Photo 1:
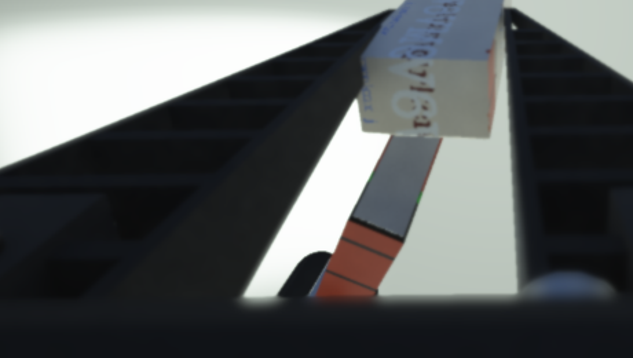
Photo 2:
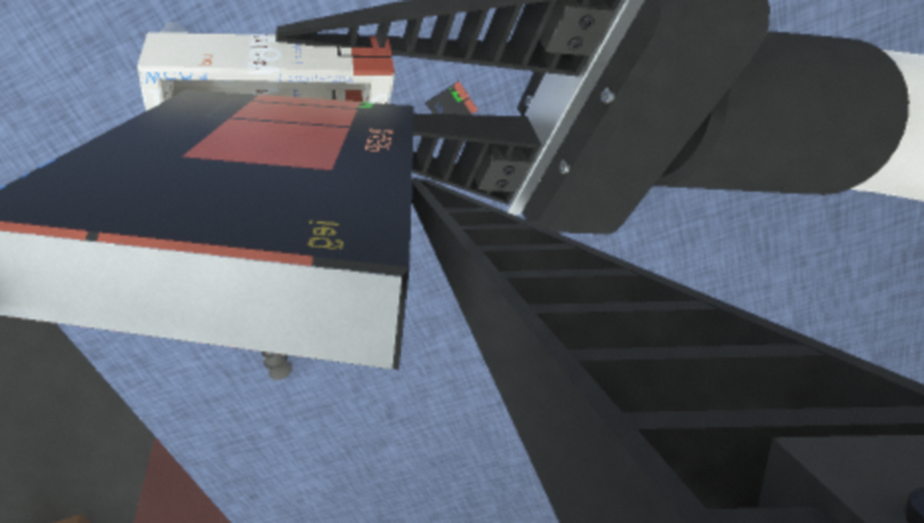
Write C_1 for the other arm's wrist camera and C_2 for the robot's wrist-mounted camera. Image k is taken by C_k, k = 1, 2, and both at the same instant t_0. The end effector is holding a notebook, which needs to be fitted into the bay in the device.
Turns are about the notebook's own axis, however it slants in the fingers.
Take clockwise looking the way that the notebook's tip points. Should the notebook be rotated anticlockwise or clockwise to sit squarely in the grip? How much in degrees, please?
4° anticlockwise

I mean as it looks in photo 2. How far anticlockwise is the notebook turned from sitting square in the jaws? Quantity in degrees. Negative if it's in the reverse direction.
-4

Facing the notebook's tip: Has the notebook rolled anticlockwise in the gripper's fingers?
yes
